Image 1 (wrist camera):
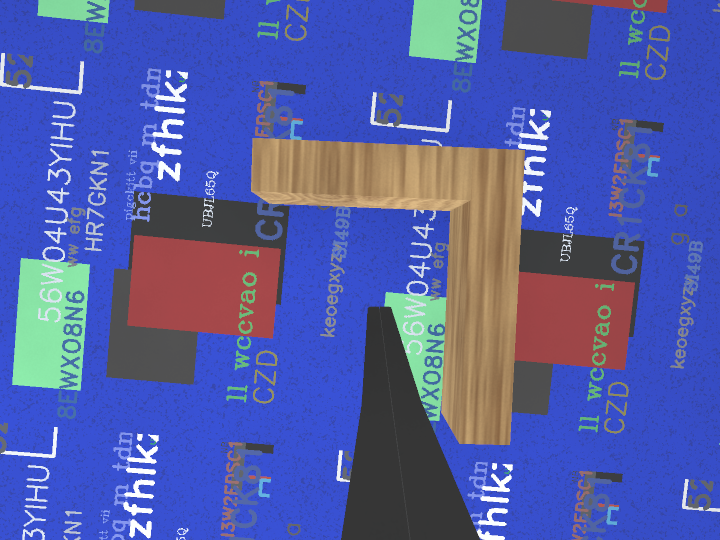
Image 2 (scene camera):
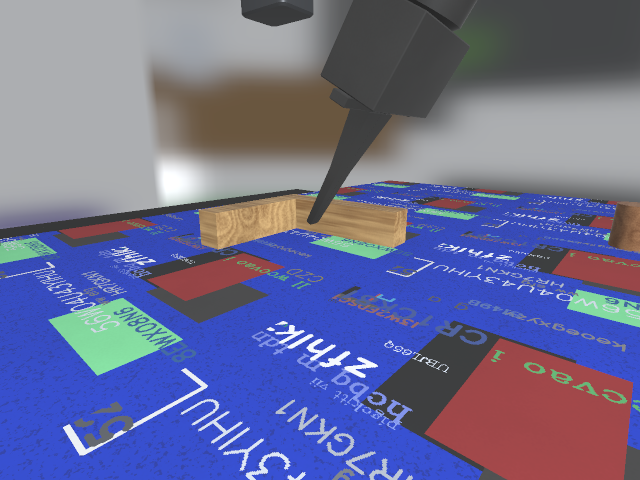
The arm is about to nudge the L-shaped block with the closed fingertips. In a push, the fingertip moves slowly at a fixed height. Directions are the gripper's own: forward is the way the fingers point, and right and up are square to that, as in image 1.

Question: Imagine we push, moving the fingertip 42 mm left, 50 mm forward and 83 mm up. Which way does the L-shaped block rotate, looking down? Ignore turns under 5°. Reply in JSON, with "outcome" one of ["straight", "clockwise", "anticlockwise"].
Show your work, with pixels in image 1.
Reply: The push goes from (379, 309) to (272, 77).
In image 1, it goes mostly up.
The center of mass is at (429, 246).
The push's line passes left of the center of mass.
Pushing up, left of the center of mass, turns it clockwise.
Answer: {"outcome": "clockwise"}
